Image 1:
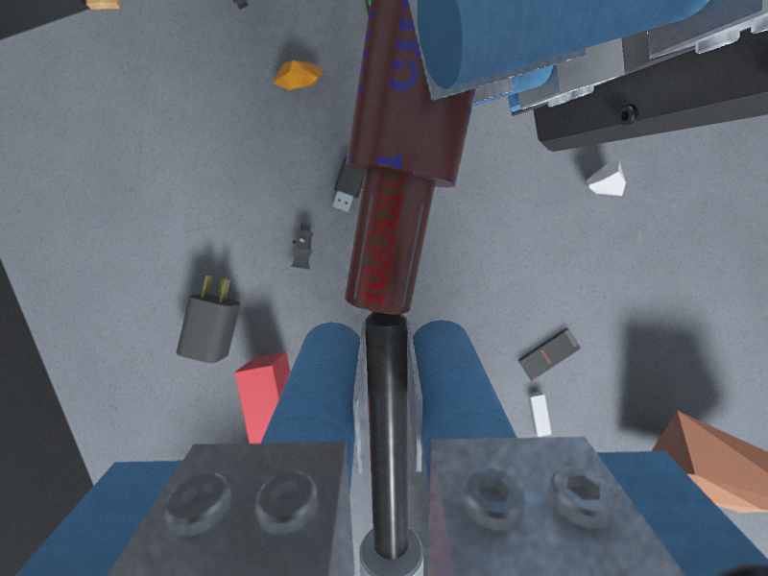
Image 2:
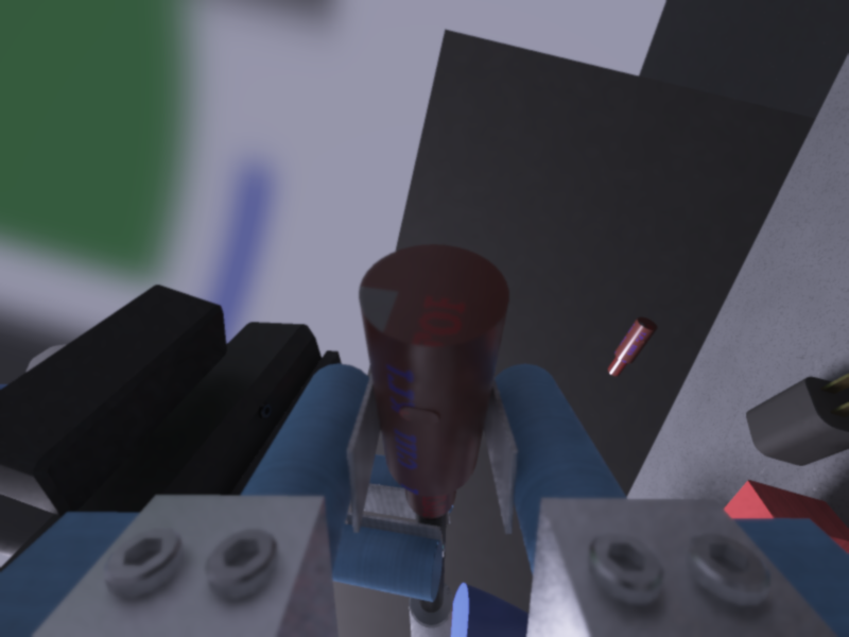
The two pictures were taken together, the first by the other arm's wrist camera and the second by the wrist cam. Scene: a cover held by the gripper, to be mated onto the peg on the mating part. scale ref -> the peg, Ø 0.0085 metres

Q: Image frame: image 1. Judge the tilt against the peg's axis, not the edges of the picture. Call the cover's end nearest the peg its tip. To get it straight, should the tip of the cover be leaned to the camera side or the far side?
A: Lean it 3° to the far side.
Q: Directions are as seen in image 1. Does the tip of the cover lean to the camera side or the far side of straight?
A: It leans to the camera side, by 3°.
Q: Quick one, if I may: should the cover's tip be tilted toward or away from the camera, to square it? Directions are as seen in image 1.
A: Away
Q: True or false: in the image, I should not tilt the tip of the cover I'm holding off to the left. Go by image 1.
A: True
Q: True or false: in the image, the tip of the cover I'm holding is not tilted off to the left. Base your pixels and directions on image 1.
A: False
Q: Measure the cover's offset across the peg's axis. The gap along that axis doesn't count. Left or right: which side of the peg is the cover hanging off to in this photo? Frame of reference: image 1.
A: left
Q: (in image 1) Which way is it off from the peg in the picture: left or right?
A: Left
